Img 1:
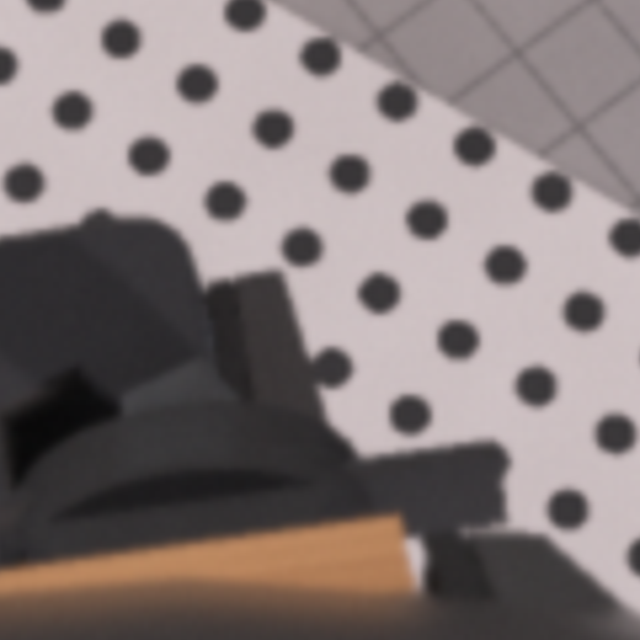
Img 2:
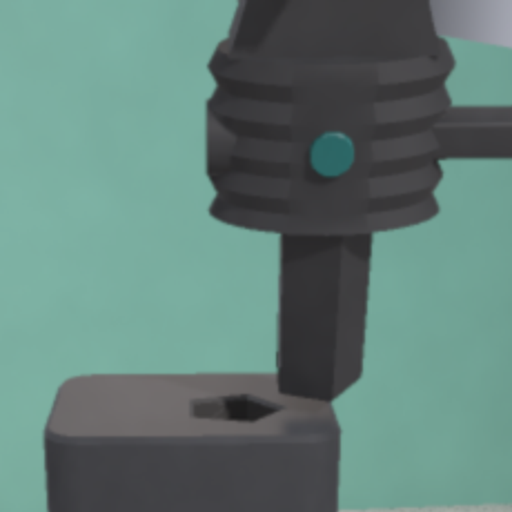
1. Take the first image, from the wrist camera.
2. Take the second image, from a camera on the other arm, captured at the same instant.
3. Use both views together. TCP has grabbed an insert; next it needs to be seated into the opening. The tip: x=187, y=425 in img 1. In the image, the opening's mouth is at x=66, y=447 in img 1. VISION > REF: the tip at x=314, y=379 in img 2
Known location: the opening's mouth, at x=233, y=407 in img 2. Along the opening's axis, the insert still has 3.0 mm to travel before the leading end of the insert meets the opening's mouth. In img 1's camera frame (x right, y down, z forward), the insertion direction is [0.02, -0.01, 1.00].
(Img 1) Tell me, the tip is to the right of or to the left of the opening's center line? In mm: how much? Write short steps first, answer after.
Tip at x=187, y=425, opening at x=66, y=447
Gap along the axis ≈ 3.0 mm
Pushed straight in, it lands at x=189, y=427
Its miss has a component of 122.6 px to the right
Scale that way ≈ 14.31 px/mm
Offset = 122.6 / 14.31 = 8.6 mm
=> right, 8.6 mm
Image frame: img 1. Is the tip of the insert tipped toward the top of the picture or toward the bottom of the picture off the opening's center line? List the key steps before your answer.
Tip at x=187, y=425
30 mm back along its center line: x=188, y=540
If it were straight, that would be at x=171, y=402
The difference has a component of 137.8 px toward the bottom of the picture
At about 16.8 px/mm, that's 137.8 / 16.8 = 8.2 mm
Its tail end leans asin(8.2 / 30) = 16° that way, so its tip points toward the top of the picture
=> up
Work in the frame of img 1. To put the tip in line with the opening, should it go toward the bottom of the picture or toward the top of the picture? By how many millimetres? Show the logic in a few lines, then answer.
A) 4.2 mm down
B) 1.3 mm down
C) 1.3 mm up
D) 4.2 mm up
Tip at x=187, y=425, opening at x=66, y=447
Gap along the axis ≈ 3.0 mm
Pushed straight in, it lands at x=189, y=427
Its miss has a component of 19.2 px toward the top of the picture
Scale that way ≈ 14.33 px/mm
Offset = 19.2 / 14.33 = 1.3 mm
=> B
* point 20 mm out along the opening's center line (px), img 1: x=44, y=434
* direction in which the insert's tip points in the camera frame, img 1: [-0.01, -0.28, 0.96]
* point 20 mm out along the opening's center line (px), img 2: x=234, y=216
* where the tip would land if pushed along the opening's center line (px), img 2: x=313, y=407
